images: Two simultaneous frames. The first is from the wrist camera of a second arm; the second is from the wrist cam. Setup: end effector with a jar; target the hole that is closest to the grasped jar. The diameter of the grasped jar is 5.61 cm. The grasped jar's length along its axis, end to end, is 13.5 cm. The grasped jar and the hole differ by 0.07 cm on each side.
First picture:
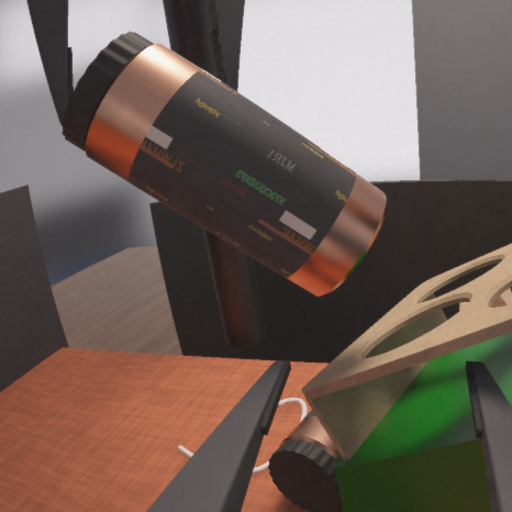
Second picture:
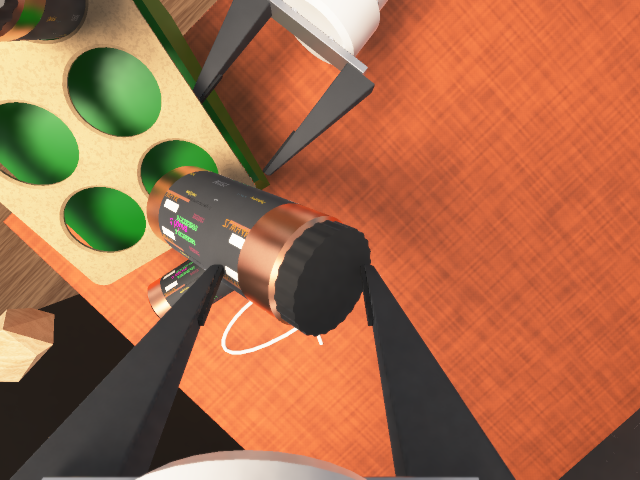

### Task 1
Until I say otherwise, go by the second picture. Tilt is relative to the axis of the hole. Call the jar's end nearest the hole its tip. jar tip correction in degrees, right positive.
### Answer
29.7

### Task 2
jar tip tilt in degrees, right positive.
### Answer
-29.7

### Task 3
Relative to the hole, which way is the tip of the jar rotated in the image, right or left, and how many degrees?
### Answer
Left, 29.7 degrees

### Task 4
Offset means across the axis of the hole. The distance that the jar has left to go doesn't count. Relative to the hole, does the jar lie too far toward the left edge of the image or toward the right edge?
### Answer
It lies too far toward the right edge.

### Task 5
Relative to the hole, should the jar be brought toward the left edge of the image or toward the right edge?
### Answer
It should be brought toward the left edge.

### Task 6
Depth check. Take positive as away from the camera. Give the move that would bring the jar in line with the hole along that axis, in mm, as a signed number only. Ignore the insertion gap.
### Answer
-2.3

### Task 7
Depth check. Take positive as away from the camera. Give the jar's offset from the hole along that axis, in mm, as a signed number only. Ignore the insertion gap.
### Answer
+2.3

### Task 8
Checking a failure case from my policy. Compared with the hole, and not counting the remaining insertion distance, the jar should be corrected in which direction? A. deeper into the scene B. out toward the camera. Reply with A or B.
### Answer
B

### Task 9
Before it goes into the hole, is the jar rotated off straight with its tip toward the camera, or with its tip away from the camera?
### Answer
It's rotated with its tip away from the camera.

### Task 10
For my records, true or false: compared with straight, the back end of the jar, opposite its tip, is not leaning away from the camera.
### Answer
True

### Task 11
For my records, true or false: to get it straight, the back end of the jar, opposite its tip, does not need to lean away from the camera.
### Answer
False
